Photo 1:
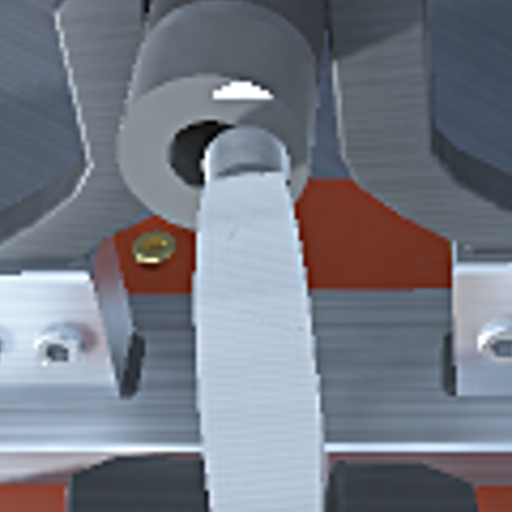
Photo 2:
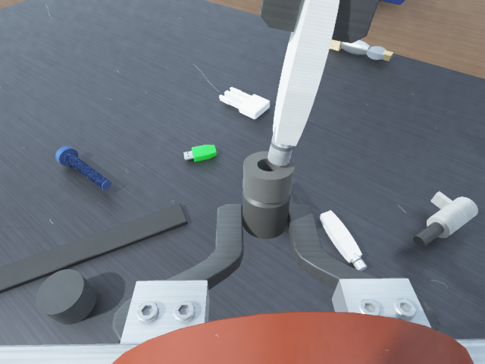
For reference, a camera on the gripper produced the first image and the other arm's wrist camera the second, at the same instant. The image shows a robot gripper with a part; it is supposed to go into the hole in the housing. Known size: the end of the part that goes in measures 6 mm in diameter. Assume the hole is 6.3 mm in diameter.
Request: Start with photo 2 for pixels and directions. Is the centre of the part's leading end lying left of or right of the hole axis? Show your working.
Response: Leading end at (278, 160), hole at (268, 164)
Gap along the axis ≈ 1.1 mm
Pushed straight in, it lands at (277, 163)
Its miss has a component of 8.9 px right
Scale that way ≈ 3.63 px/mm
Offset = 8.9 / 3.63 = 2.5 mm
Answer: right
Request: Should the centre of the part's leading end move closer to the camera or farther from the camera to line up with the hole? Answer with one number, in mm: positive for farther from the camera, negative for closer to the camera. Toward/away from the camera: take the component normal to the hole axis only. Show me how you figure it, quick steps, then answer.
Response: Photo 2: leading end at (278, 160), hole at (268, 164)
Photo 1: leading end at (245, 160), hole at (212, 157)
Let g be the gap along the axis, d the offset away from photo 2's camera, and s the offset to the right in photo 2
s ≈ 2.4 mm
In photo 2 it looks 1.4 mm out along the axis: 0.83 g + 0.56 d - 0.01 s = 1.4
In photo 1 it looks -0.2 mm out along the axis: 0.61 g - 0.78 d - 0.09 s = -0.2
Solving: g = 1.1 mm, d = 0.9 mm
Answer: -0.9
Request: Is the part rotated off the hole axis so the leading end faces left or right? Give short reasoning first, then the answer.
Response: Leading end at (278, 160)
30 mm back along its center line: (307, 45)
If it were straight, that would be at (289, 44)
The difference has a component of 19.0 px right
At about 4.62 px/mm, that's 19.0 / 4.62 = 4.1 mm
Its back end leans asin(4.1 / 30) = 8° that way, so its leading end points left
Answer: left
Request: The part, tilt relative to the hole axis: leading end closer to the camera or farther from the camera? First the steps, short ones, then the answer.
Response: Leading end at (278, 160)
30 mm back along its center line: (307, 45)
If it were straight, that would be at (289, 44)
The difference has a component of 1.4 px farther from the camera
At about 1.15 px/mm, that's 1.4 / 1.15 = 1.2 mm
Its back end leans asin(1.2 / 30) = 2° that way, so its leading end points closer to the camera
Answer: closer
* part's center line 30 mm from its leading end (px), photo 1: (266, 460)
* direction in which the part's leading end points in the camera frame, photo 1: [0.01, -0.66, 0.75]
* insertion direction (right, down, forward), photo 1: [0.14, -0.68, 0.72]
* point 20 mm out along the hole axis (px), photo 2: (274, 94)
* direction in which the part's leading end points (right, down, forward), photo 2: [-0.15, 0.80, 0.58]
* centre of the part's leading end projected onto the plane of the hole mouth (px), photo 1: (246, 150)
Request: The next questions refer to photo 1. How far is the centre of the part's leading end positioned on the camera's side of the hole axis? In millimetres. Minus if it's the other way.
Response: 1.1
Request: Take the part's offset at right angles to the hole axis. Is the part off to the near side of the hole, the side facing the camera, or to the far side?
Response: near
